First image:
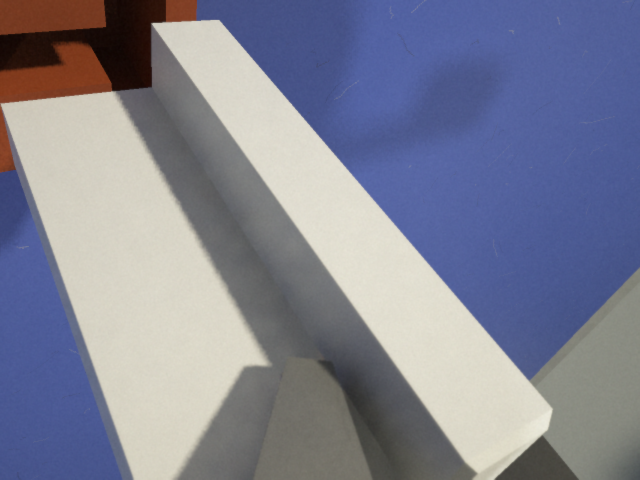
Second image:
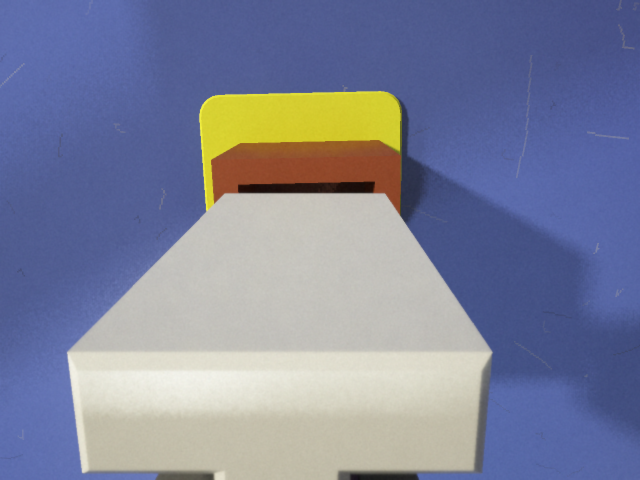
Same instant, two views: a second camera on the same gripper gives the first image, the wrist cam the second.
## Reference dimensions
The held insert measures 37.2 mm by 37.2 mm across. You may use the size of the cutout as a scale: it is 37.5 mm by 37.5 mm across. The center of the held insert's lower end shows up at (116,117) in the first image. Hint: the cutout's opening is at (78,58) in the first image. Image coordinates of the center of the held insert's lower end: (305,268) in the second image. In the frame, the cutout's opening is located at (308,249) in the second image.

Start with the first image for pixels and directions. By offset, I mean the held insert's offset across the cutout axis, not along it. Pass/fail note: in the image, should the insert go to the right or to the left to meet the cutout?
To the left
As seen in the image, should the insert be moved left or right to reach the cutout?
Left
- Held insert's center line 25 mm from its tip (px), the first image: (163,203)
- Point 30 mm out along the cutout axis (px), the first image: (123,144)
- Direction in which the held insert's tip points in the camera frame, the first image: [-0.50, -0.68, 0.53]
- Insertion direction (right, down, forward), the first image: [-0.50, -0.68, 0.53]
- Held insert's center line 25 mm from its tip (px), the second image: (302,306)
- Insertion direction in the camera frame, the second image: [0.00, -0.25, 0.97]
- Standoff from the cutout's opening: 22 mm
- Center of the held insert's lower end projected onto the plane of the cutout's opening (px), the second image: (307,245)
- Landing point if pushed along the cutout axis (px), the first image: (84,57)
